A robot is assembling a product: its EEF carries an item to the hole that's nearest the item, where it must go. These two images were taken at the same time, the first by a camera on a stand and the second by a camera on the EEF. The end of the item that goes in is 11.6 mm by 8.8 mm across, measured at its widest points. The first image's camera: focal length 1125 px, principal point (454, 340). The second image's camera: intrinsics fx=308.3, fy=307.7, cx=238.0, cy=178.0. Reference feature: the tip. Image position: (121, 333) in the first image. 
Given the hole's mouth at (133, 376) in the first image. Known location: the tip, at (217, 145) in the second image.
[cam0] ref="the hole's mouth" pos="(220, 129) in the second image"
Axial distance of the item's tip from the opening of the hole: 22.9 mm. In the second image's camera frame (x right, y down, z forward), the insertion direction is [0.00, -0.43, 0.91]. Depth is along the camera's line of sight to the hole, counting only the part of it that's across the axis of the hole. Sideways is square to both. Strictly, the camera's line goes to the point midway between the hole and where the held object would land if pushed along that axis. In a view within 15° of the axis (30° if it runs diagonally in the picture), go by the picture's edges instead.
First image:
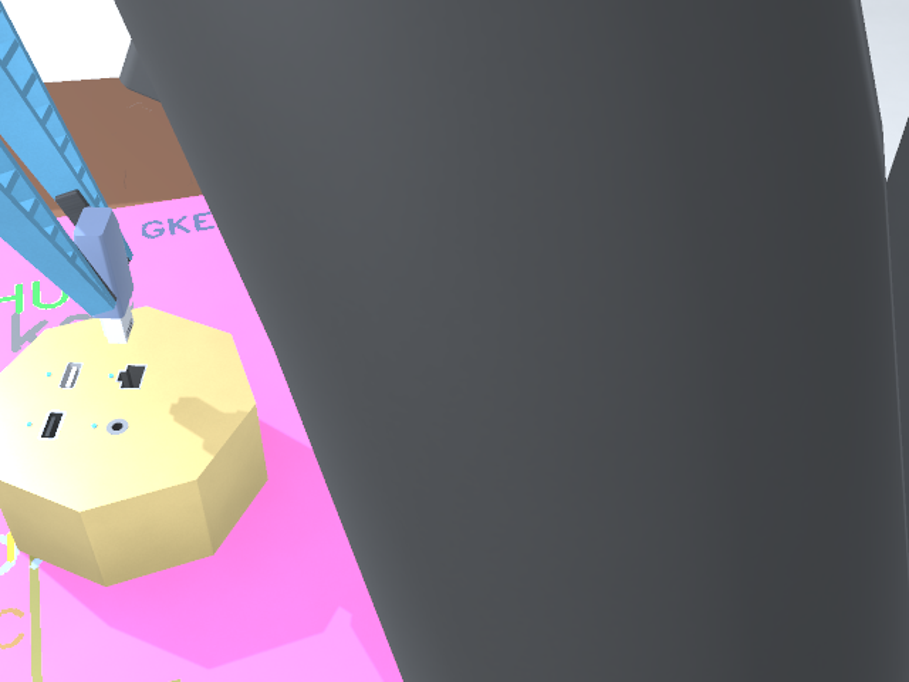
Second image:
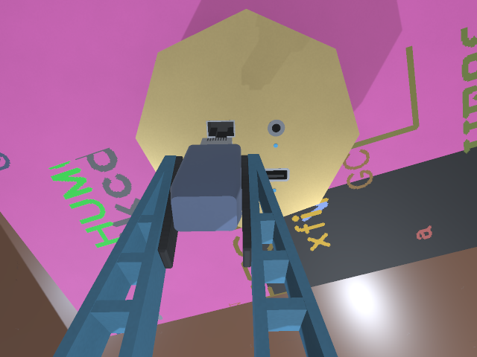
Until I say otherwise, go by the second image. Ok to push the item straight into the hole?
Yes. It's lined up and straight, so guide it straight in.
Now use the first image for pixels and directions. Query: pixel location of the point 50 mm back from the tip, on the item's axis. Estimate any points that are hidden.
(93, 224)
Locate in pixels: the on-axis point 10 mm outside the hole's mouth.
(128, 358)
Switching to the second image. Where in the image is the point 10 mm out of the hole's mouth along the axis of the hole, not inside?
(219, 135)
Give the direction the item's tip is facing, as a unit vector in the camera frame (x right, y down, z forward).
[0.00, -0.42, 0.91]
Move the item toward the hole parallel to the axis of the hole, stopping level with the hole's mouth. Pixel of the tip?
(220, 129)
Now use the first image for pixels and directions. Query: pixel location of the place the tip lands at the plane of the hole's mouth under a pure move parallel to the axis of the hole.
(133, 376)
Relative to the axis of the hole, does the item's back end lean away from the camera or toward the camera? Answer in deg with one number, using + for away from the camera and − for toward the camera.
0
